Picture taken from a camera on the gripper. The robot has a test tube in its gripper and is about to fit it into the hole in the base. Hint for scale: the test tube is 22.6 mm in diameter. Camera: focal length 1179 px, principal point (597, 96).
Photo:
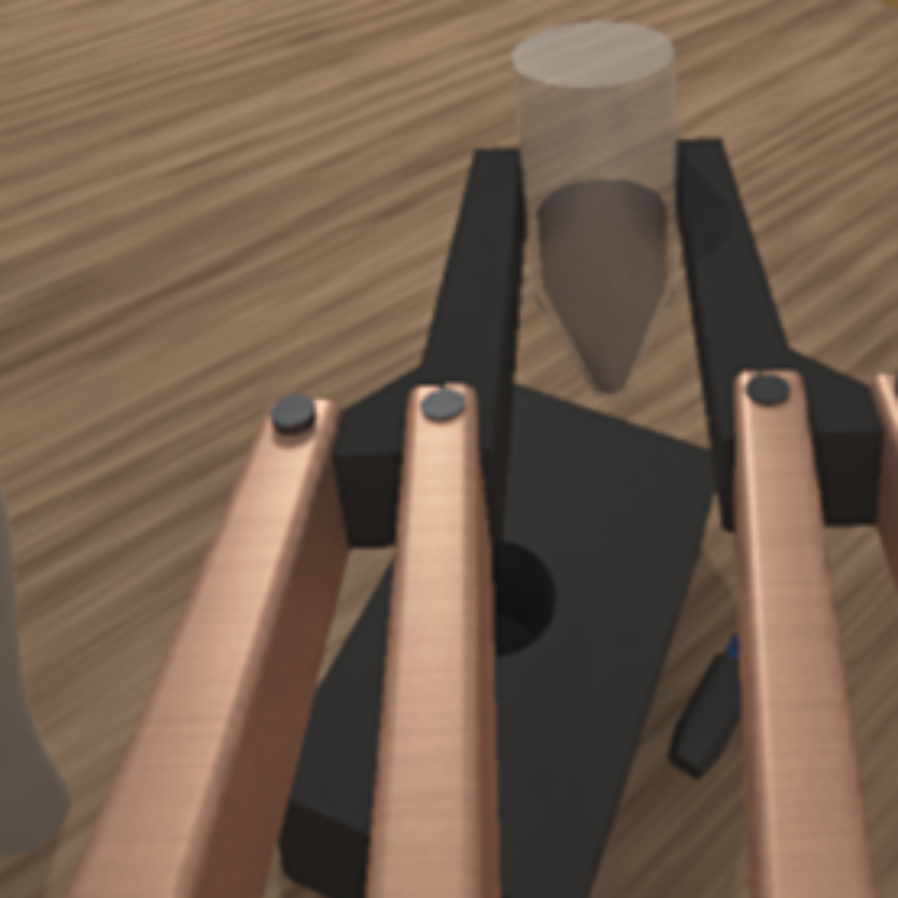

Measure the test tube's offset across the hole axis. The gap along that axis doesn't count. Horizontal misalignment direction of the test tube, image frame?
right
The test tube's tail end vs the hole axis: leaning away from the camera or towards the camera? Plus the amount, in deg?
away, 7°
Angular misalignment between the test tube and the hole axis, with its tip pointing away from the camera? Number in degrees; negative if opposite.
-7
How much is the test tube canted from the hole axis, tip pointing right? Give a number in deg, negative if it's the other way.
+9
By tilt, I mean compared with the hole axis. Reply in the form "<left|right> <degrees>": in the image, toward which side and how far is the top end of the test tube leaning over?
left 9
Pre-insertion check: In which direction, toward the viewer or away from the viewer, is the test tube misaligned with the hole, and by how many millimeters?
Toward the viewer, 11 mm
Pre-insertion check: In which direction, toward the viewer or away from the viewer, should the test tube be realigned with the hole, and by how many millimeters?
Away from the viewer, 11 mm
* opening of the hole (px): (491, 595)
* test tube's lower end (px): (610, 387)
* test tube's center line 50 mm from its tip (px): (595, 107)
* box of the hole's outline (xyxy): [425, 539, 556, 657]
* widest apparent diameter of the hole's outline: 131 px
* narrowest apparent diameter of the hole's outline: 118 px
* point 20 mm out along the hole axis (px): (497, 533)
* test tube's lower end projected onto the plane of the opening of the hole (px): (568, 655)
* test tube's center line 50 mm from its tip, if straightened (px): (650, 133)
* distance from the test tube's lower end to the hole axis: 20 mm
